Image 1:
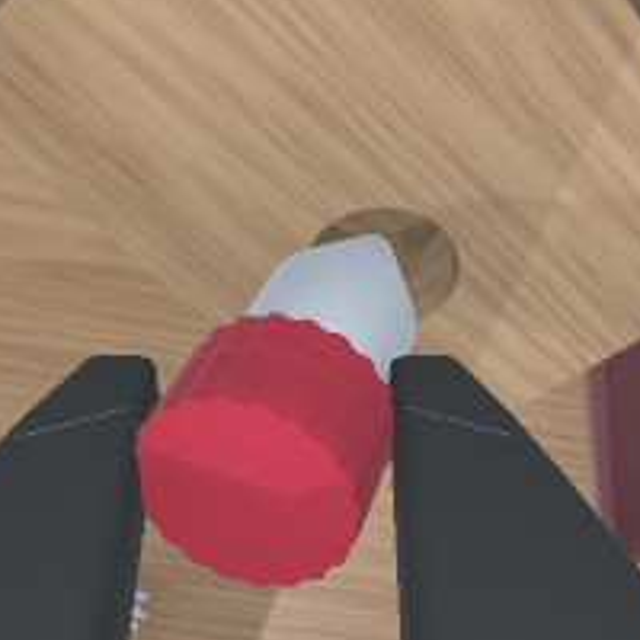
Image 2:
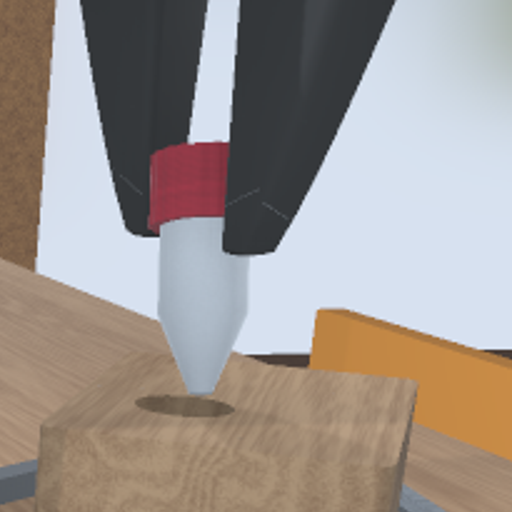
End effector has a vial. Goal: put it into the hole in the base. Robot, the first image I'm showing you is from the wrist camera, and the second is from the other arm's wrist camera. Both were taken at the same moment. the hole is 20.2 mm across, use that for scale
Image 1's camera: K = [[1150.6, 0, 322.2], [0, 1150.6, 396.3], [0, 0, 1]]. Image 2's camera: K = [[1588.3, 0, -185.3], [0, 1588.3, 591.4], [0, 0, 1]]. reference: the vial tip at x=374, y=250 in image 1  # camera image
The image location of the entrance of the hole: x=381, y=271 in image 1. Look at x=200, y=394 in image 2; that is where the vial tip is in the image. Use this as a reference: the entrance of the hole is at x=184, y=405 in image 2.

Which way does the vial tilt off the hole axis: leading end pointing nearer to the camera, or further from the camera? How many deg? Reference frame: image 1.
9.4° further

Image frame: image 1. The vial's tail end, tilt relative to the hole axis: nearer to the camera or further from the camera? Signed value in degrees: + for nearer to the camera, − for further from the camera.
9.4

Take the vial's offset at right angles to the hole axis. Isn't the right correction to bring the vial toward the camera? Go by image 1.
No

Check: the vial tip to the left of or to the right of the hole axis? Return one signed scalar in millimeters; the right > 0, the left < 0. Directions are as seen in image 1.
-0.7

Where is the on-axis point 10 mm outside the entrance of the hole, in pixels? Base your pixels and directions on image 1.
x=384, y=322

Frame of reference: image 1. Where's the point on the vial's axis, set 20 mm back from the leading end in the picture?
x=329, y=333

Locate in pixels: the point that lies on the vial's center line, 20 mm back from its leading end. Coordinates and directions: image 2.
x=203, y=296

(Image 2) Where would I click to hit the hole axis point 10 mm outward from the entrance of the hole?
x=189, y=357

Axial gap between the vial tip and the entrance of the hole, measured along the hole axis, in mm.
1.8 mm

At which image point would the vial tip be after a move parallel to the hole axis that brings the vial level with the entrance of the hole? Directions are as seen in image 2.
x=199, y=403

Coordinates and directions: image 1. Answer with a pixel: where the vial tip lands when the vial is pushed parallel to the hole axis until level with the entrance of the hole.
x=373, y=241

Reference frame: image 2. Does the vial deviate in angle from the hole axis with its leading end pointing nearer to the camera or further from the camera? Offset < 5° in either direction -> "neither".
nearer

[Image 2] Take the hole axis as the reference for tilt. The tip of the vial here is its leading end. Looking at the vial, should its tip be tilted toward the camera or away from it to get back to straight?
away
